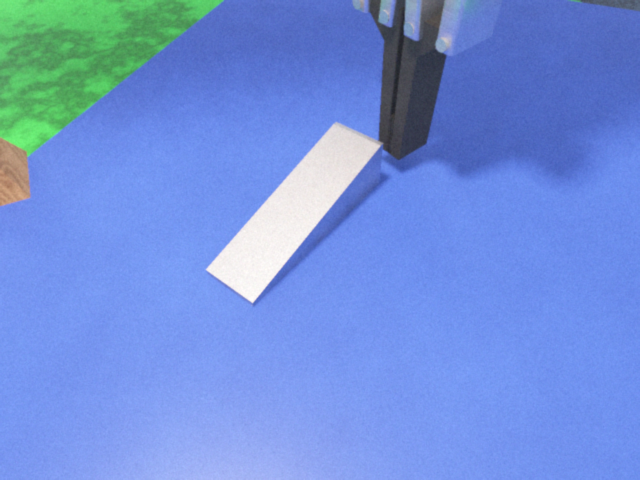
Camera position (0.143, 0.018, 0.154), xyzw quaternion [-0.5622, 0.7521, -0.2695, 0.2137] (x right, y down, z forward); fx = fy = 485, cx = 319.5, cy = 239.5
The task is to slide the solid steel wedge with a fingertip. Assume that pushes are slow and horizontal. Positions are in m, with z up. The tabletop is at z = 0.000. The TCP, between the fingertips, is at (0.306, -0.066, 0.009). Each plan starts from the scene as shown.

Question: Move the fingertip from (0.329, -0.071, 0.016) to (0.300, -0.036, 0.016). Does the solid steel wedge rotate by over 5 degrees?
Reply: No

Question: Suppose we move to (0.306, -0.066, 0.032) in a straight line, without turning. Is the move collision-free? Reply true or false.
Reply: true

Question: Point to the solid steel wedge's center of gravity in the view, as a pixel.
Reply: (315, 197)

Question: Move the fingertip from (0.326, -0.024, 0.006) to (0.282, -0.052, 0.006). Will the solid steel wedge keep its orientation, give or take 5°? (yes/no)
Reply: no

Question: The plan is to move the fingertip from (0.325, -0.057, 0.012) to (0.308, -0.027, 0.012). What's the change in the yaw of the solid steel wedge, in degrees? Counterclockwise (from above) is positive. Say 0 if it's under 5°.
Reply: 10

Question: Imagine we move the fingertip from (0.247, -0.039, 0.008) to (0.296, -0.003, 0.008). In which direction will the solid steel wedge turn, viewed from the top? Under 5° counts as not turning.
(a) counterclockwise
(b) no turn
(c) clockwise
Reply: c

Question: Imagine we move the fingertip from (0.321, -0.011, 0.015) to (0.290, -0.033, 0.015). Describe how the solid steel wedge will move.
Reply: It slides, and turns clockwise by about 30° (seen from above).

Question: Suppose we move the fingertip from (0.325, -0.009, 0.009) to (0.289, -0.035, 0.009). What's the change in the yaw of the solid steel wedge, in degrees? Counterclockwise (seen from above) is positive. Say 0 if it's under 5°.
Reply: -33

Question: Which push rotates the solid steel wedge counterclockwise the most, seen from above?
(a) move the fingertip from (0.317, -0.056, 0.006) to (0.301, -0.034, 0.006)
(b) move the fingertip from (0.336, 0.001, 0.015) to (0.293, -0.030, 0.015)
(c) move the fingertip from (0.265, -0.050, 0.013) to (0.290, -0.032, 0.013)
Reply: (c)

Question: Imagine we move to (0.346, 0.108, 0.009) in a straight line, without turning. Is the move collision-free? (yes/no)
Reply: no

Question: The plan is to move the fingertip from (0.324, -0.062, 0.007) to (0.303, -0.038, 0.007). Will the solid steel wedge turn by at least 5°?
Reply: No
